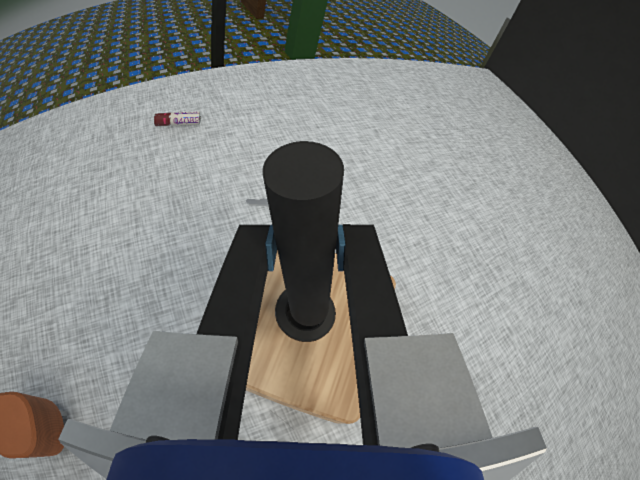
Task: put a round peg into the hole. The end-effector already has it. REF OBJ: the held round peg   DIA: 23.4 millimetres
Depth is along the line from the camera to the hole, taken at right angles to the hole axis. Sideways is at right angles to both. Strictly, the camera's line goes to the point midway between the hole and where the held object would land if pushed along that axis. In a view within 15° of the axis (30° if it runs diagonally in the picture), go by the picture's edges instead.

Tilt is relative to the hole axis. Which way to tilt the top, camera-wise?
Away from the camera.
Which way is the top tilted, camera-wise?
Toward the camera.
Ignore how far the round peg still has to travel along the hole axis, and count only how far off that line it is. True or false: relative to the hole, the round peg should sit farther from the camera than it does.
True
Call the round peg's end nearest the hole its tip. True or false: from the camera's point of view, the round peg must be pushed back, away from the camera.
True
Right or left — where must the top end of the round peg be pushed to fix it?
It must be pushed to the right.
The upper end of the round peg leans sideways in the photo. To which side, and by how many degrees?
Left, 9°
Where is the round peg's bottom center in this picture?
(309, 307)
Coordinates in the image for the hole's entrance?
(306, 311)
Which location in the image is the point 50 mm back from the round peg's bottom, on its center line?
(307, 271)
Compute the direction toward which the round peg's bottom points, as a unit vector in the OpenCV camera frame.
[0.00, 0.51, 0.86]
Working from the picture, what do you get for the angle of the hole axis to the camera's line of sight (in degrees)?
21°
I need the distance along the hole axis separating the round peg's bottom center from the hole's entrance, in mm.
12.2 mm
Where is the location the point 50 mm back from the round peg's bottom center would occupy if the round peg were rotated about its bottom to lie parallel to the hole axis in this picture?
(327, 271)
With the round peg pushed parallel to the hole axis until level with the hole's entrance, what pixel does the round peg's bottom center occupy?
(306, 313)
